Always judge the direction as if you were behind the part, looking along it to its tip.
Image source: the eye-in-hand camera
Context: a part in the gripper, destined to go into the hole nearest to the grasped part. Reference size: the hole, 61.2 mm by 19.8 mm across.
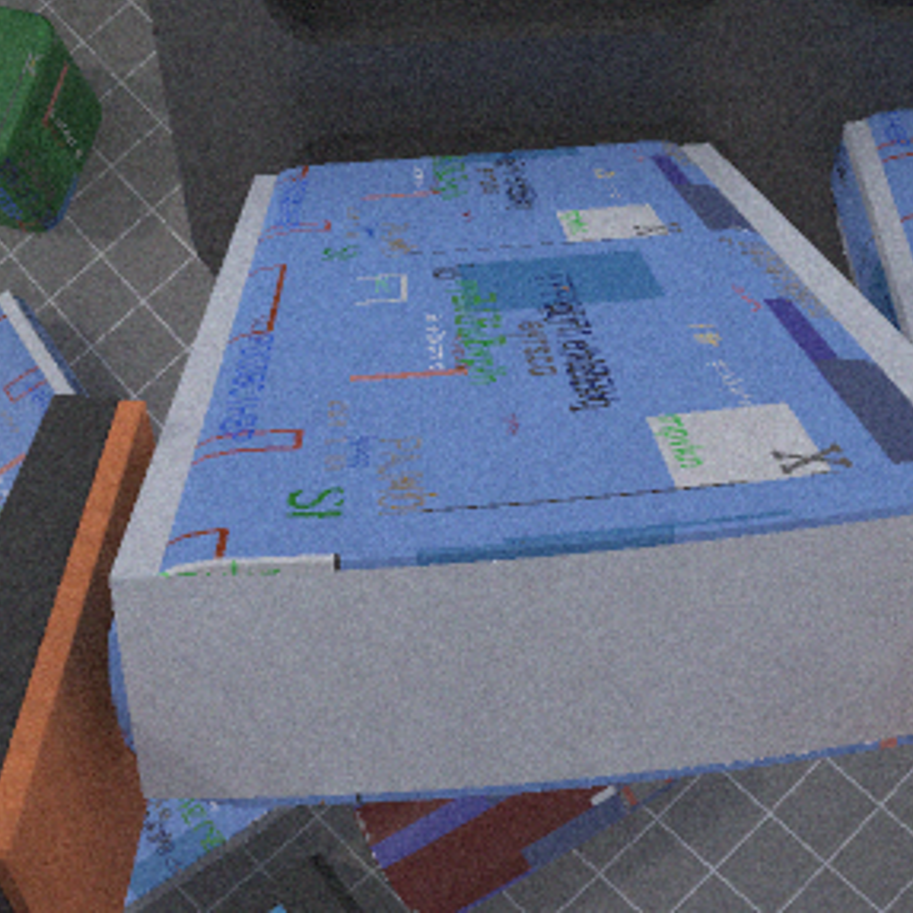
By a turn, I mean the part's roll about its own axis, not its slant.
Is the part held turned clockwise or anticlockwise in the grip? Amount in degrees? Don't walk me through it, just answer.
anticlockwise, 1°

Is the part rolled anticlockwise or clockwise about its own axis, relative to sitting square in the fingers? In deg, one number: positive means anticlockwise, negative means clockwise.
+1
